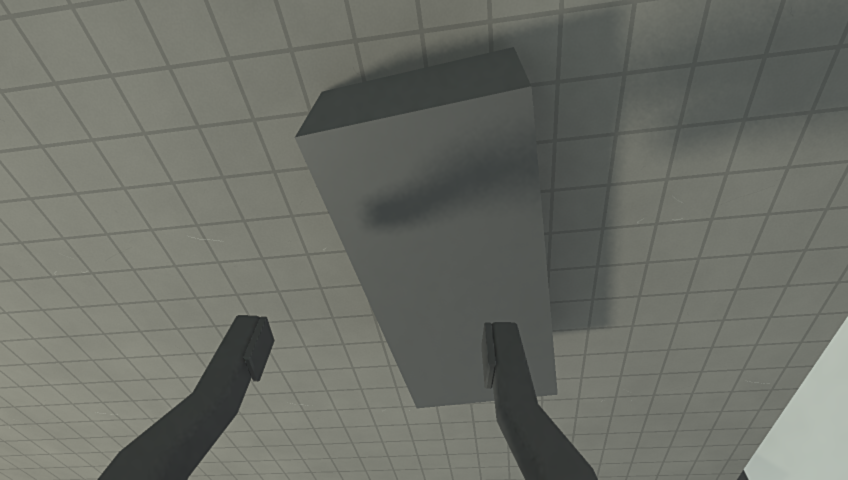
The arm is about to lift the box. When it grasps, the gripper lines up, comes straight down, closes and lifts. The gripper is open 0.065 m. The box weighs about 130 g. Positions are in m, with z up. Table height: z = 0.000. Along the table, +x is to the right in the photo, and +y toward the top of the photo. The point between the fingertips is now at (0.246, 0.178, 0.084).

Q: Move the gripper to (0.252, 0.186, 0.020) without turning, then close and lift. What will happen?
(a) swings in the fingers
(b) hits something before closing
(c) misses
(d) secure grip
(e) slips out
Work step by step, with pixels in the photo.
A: Open fingertips: (329, 194) and (488, 197)
Their height above the table: 0.020 m
Way in: a finger hits the box at (495, 217).
Answer: b
